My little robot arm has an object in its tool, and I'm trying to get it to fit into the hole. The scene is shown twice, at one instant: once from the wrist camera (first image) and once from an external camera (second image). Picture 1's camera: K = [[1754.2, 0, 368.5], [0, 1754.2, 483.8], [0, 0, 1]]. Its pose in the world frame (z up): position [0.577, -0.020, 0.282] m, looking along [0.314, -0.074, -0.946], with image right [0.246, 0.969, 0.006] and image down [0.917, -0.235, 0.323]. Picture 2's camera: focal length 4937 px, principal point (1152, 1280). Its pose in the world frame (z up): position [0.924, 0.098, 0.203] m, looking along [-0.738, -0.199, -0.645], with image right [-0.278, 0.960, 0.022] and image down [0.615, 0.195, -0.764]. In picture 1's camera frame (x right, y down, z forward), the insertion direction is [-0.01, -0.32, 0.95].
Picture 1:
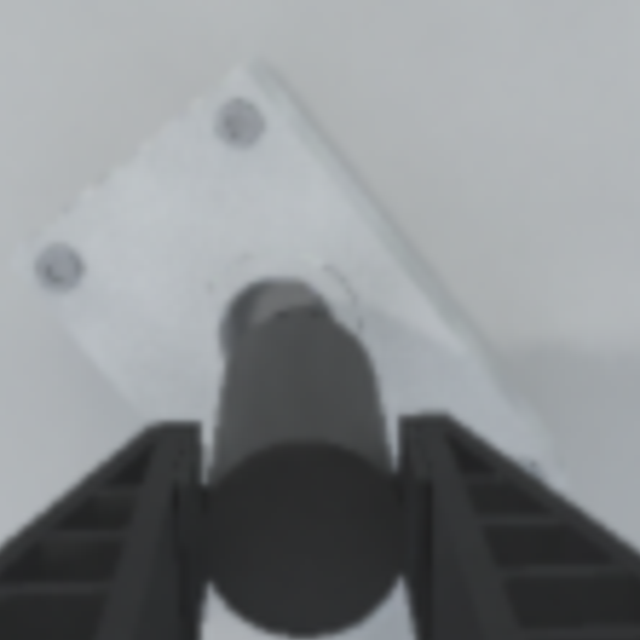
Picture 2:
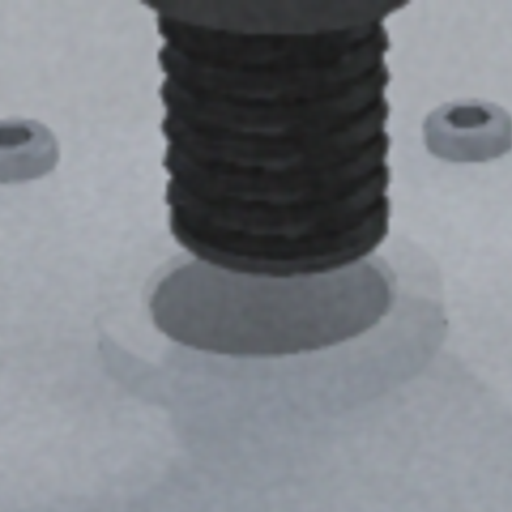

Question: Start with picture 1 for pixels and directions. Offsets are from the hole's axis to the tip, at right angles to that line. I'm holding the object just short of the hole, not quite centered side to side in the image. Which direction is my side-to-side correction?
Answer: Leftward.
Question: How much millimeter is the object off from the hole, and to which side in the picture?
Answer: 3 mm to the right
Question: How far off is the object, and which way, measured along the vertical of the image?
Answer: 2 mm toward the bottom
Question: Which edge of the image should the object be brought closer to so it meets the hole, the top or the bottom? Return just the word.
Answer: top
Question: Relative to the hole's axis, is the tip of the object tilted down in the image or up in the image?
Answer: Down
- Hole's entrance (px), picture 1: (278, 336)
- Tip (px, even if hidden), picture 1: (298, 359)
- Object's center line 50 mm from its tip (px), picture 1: (301, 444)
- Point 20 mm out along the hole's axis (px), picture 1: (272, 371)
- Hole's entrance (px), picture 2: (269, 292)
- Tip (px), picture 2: (279, 228)
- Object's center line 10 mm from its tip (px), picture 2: (275, 96)
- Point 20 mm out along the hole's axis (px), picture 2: (242, 34)
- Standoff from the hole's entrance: 7 mm
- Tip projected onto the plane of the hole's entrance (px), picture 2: (288, 314)
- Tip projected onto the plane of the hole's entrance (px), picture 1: (299, 348)
